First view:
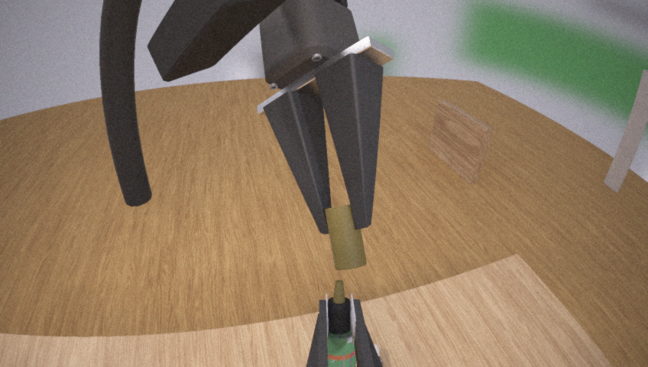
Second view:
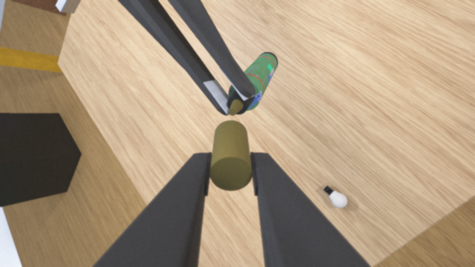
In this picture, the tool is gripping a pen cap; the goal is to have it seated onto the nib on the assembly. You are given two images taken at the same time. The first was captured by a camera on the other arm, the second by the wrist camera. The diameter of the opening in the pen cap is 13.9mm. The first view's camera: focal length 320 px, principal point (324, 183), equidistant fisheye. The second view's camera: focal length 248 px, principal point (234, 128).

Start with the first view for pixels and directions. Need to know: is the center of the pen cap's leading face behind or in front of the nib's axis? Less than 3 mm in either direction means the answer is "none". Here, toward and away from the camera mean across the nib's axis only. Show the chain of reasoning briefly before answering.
The first view: leading end at (351, 266), nib at (339, 281)
The second view: leading end at (230, 134), nib at (232, 112)
Let g be the gap along the axis, d the offset away from the first view's camera, and s the offset to the right in the first view
s ≈ 5.6 mm
In the first view it looks 7.4 mm out along the axis: 0.93 g + 0.37 d - 0.01 s = 7.4
In the second view it looks 5.8 mm across the axis (right is positive): 0.95 d - 0.32 s = 5.8
Solving: g = 4.8 mm, d = 8.0 mm
Answer: Behind

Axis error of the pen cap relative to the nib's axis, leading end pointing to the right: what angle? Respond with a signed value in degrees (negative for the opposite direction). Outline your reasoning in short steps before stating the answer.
Leading end at (351, 266)
30 mm back along its center line: (340, 208)
If it were straight, that would be at (352, 207)
The difference has a component of 11.2 px to the left
At about 2.02 px/mm, that's 11.2 / 2.02 = 5.5 mm
Its back end leans asin(5.5 / 30) = 11° that way, so its leading end points to the right
Answer: 11

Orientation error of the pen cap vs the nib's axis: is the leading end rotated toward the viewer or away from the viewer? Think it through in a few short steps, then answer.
If it were straight, the pen cap would be seen about 71° from end-on
It's seen about 82° from end-on
Its back end leans 82 - 71 = 11° away from the viewer, so its leading end points toward the viewer
Answer: Toward

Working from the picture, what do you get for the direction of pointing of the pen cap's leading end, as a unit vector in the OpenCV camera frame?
[0.17, 0.98, -0.14]

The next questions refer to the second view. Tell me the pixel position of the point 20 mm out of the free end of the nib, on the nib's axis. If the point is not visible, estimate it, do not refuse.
(219, 129)

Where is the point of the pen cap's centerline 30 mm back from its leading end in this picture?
(231, 173)

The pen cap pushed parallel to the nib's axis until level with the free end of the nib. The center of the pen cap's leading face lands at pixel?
(233, 130)

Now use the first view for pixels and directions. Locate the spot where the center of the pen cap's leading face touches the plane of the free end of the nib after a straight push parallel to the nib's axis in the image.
(350, 275)

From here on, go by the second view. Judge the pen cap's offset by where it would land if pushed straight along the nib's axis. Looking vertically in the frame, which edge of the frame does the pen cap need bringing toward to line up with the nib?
The top edge

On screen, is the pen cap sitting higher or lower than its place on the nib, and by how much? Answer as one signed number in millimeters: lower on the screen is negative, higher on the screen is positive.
-9.8 mm

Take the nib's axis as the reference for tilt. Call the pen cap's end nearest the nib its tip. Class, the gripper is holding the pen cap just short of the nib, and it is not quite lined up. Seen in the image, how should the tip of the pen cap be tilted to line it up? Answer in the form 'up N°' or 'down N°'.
down 2°

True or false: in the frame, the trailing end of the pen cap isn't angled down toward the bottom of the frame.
False
